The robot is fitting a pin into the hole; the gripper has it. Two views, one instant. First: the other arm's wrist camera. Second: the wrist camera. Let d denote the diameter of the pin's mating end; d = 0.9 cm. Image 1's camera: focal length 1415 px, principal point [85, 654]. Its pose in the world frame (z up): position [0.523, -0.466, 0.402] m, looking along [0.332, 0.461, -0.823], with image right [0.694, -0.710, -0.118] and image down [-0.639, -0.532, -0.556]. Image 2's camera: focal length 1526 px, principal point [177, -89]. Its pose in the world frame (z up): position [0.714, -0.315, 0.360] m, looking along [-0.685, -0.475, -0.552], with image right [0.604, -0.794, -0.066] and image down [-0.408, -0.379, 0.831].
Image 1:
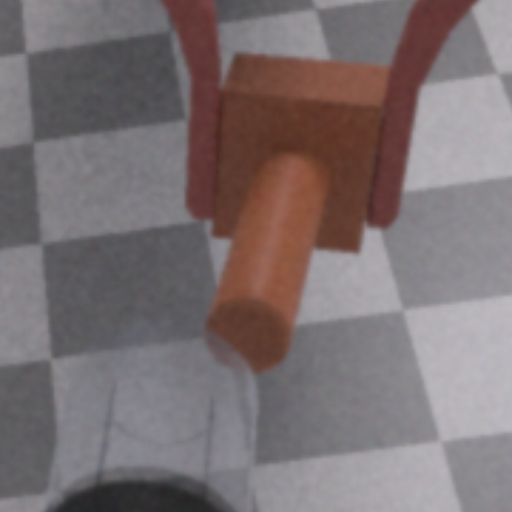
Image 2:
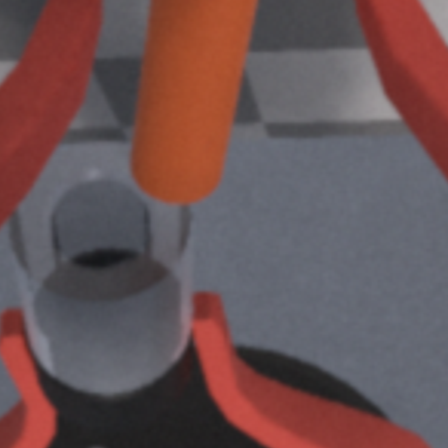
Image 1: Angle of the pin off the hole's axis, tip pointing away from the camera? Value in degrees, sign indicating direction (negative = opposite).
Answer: -3

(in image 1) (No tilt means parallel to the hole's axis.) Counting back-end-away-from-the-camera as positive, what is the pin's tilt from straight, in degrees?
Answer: 3 degrees

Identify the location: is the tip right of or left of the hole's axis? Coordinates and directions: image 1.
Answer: right

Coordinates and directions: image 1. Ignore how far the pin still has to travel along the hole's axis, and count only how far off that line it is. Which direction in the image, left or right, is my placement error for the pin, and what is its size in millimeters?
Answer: Right, 7.8 mm

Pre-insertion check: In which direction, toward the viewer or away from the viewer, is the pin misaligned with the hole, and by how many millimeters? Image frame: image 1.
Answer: Toward the viewer, 0.7 mm

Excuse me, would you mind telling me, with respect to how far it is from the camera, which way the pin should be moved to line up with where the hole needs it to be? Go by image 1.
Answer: Farther from the camera

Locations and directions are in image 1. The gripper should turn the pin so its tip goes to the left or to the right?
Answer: So the tip goes to the right.

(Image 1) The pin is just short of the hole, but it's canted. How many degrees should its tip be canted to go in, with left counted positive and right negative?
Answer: -7°

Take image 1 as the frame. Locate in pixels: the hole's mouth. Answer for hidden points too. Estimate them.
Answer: [162, 398]

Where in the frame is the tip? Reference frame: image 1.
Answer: [246, 339]

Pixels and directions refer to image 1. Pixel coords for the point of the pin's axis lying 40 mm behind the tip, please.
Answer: [295, 162]

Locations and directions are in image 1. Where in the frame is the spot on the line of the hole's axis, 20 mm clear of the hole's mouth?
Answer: [177, 281]

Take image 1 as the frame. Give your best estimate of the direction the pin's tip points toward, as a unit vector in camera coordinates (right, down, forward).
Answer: [-0.23, 0.69, -0.69]

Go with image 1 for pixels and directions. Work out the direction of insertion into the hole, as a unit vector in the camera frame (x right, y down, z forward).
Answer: [-0.12, 0.75, -0.66]

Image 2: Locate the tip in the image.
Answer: [175, 168]

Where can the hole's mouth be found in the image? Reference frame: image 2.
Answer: [99, 218]

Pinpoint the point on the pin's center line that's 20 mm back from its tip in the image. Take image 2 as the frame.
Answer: [197, 33]

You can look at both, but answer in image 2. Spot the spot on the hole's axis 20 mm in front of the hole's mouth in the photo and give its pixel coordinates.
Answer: [88, 106]

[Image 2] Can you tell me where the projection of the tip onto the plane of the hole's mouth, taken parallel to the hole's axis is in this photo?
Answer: [177, 220]

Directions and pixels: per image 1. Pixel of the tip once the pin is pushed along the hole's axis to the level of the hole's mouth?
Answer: [242, 399]

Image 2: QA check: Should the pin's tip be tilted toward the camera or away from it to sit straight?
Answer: The tip should be tilted 3° away from the camera.

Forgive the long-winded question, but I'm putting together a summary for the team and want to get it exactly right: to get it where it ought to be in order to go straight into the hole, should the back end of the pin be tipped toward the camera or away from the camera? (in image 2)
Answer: Toward
